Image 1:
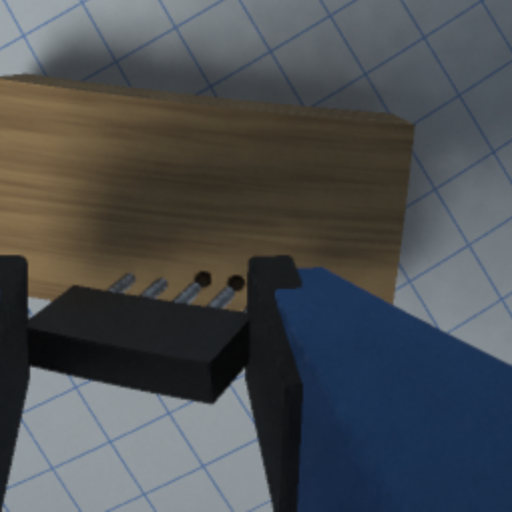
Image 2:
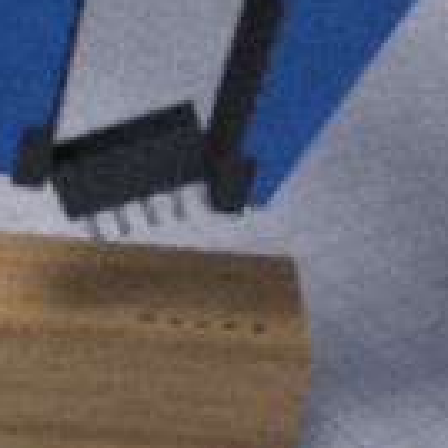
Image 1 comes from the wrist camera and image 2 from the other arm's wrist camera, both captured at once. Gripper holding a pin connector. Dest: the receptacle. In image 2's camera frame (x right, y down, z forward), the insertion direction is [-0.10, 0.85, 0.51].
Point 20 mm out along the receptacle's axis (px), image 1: [271, 317]
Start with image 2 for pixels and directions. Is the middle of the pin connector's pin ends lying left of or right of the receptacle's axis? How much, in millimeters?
Left, 11.0 mm
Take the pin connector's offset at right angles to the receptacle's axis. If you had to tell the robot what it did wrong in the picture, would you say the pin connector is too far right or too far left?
I'd say it's too far left.
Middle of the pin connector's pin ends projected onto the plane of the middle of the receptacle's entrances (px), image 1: [201, 264]
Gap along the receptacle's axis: 17.9 mm
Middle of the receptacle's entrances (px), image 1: [269, 286]
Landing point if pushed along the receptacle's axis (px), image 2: [144, 310]
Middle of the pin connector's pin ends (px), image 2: [154, 225]
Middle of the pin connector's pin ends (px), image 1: [194, 288]
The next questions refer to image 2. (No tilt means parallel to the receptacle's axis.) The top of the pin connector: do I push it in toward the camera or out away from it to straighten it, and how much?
Out away from the camera, 20.6 degrees
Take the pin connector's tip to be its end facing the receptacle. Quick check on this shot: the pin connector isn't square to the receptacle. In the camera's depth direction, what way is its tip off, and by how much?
Away from the camera, 20.6°
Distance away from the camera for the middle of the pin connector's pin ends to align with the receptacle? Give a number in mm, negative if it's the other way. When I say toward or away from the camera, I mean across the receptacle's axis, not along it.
-1.5
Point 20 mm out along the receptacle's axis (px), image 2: [217, 226]
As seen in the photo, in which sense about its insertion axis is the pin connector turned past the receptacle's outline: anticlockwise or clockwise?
anticlockwise
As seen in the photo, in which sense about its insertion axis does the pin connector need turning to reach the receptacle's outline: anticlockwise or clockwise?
clockwise
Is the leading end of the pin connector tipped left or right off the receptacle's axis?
Right
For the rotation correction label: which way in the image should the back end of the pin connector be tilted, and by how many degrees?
Right, 19.4°
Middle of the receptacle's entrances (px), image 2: [203, 322]
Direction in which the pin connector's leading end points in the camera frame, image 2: [0.27, 0.63, 0.73]
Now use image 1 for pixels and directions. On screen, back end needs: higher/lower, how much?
Higher, 15.0°
